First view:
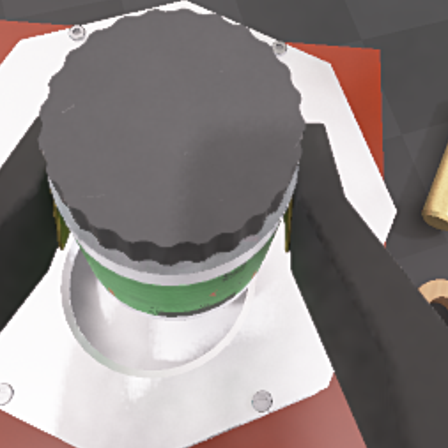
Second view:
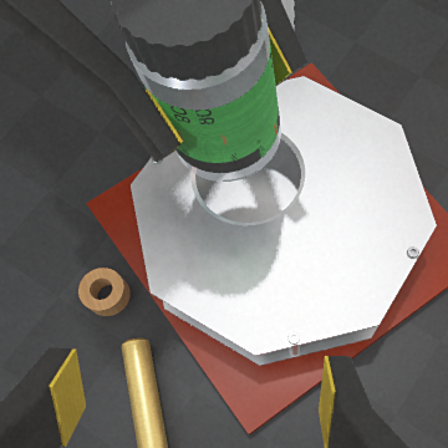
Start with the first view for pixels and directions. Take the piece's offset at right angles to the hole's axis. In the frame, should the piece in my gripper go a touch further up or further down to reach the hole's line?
down

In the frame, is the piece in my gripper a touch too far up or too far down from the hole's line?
up

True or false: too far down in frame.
False

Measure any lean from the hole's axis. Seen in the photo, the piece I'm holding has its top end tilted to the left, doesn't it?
No

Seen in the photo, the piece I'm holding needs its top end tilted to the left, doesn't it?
Yes

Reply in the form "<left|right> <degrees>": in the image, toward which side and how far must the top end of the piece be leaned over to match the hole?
left 3

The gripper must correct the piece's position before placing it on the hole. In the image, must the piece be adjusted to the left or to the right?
To the left

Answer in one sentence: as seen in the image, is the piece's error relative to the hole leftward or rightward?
Its error is rightward.

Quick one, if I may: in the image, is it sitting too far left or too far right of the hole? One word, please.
right
